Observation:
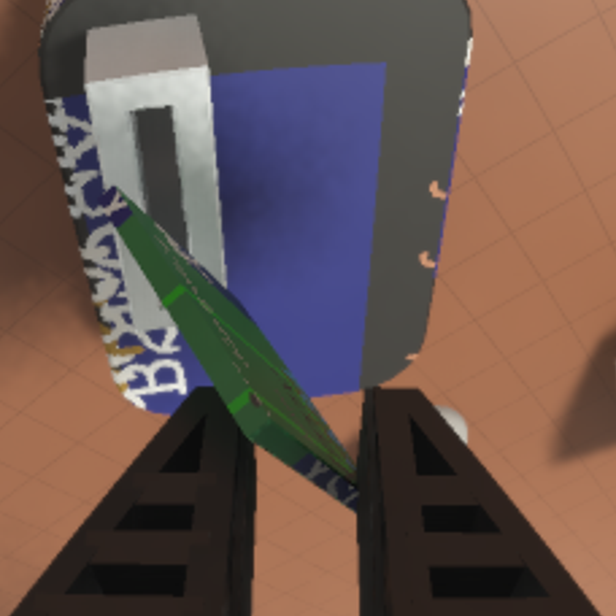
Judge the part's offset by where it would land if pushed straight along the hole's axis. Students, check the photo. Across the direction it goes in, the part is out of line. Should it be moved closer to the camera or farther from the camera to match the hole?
Closer
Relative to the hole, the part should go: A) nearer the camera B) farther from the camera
A
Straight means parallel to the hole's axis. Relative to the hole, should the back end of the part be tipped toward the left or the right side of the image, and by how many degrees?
Toward the left side, 18 degrees
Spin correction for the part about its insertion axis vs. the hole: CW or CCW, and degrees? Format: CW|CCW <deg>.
CW 29
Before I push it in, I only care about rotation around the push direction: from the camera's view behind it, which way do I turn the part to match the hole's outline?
Clockwise
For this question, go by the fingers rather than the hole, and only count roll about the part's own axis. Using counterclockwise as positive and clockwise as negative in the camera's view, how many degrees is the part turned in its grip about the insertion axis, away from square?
+29°
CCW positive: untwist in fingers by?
-29°
